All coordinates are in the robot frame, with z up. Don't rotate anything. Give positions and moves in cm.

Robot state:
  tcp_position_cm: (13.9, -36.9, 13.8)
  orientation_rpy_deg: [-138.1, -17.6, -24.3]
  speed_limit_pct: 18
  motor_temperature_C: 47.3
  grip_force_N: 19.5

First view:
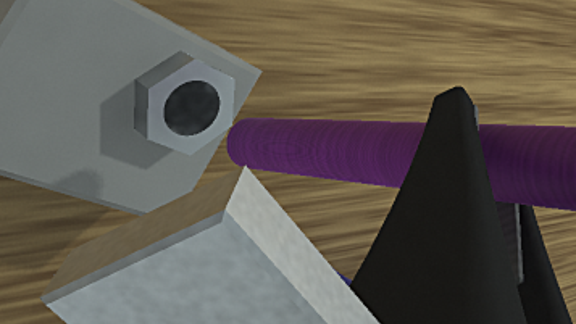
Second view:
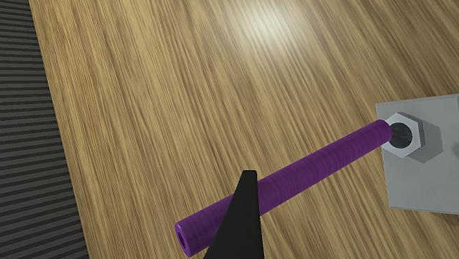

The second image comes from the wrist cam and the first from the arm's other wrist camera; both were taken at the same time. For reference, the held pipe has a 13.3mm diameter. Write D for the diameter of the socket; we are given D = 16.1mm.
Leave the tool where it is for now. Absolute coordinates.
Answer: (13.9, -36.9, 13.8)
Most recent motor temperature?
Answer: 47.3 C
